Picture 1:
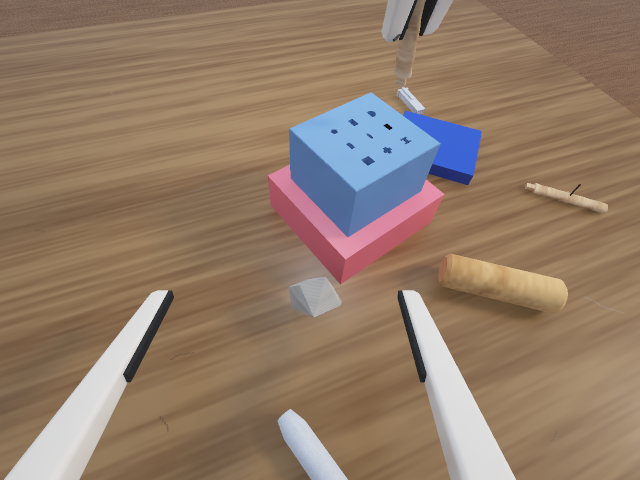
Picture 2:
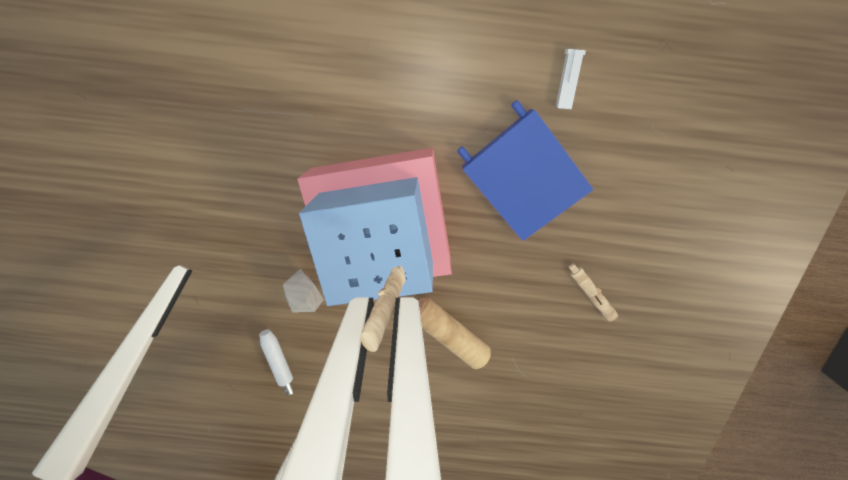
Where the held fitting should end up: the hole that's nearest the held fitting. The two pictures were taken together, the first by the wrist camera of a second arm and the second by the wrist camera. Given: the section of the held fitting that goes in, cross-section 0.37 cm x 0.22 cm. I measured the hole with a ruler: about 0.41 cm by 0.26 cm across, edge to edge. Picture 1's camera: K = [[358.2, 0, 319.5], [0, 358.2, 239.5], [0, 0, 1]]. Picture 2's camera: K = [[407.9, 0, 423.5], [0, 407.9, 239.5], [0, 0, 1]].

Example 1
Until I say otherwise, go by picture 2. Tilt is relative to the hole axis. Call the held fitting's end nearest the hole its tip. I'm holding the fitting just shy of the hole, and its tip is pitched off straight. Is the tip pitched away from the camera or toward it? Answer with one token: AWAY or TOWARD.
TOWARD
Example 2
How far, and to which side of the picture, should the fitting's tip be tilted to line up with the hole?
6.5° to the left
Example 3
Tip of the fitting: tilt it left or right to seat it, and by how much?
Left by 6.5°
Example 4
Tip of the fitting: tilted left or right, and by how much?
Right by 6.5°
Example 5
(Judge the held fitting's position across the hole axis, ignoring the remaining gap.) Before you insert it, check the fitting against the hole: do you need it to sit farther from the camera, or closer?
Farther
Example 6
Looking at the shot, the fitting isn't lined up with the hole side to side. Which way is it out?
Right
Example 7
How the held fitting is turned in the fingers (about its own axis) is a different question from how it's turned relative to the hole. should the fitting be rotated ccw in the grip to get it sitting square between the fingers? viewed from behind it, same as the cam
no
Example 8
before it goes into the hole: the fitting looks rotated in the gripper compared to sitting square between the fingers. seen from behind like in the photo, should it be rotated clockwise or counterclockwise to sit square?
clockwise
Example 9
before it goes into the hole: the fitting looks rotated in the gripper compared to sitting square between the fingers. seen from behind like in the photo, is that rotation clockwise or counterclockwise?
counterclockwise
